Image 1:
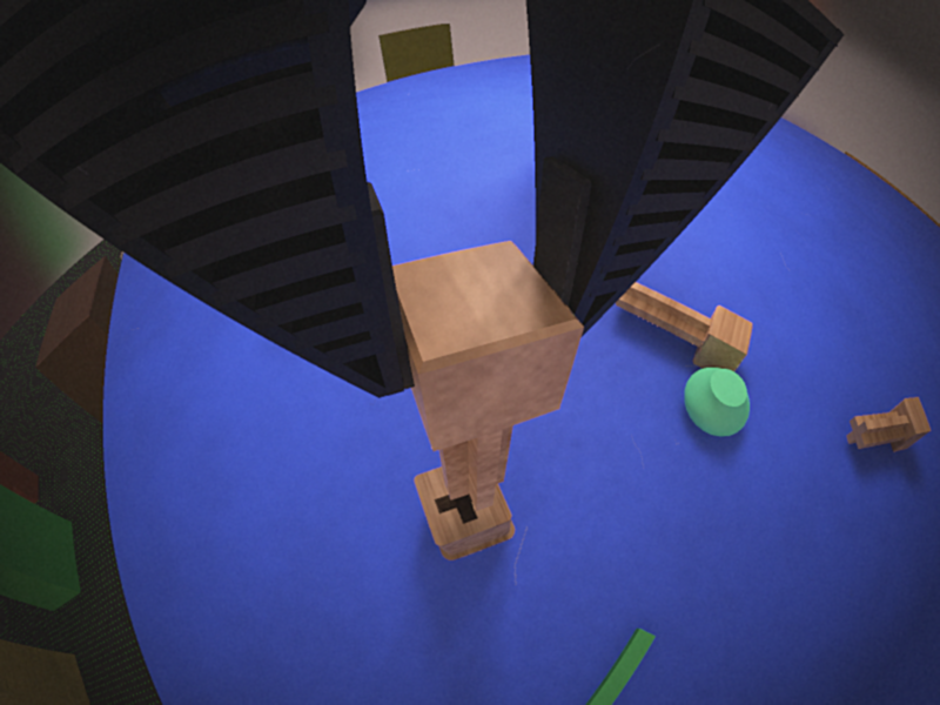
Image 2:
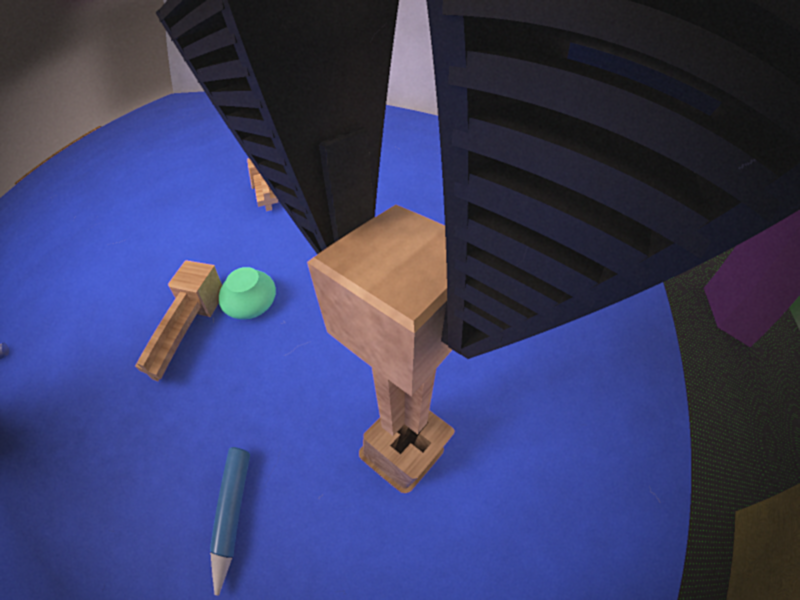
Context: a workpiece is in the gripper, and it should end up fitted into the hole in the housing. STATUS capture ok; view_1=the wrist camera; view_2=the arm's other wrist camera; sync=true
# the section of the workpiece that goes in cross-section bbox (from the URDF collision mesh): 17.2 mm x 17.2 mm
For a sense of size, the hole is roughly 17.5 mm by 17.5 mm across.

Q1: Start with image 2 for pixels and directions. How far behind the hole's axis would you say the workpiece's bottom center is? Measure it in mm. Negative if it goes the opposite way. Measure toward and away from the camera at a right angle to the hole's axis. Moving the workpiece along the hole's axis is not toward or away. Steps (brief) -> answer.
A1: Image 2: bottom at x=403, y=414, hole at x=409, y=434
Image 1: bottom at x=474, y=483, hole at x=461, y=497
Let g be the gap along the axis, d the offset away from image 2's camera, and s the offset to the right in image 2
s ≈ -4.8 mm
In image 2 it looks 5.6 mm out along the axis: 0.33 g + 0.94 d + 0.05 s = 5.6
In image 1 it looks 2.8 mm out along the axis: 0.27 g - 0.9 d - 0.34 s = 2.8
Solving: g = 11.5 mm, d = 2.2 mm
=> 2.2
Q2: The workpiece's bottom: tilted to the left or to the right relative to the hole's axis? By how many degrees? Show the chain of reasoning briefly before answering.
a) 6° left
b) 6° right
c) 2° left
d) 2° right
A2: Bottom at x=403, y=414
50 mm back along its center line: x=403, y=332
If it were straight, that would be at x=427, y=335
The difference has a component of 24.0 px to the left
At about 4.38 px/mm, that's 24.0 / 4.38 = 5.5 mm
Its top leans asin(5.5 / 50) = 6° that way, so its bottom points to the right
=> b
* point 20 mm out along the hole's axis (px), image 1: x=454, y=480
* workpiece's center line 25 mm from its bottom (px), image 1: x=474, y=445
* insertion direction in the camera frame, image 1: [0.08, 0.60, 0.80]
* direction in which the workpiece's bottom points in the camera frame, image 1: [0.01, 0.67, 0.74]
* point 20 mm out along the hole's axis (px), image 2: x=417, y=416
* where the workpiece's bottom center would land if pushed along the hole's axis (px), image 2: x=400, y=424
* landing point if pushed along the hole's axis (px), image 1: x=476, y=493
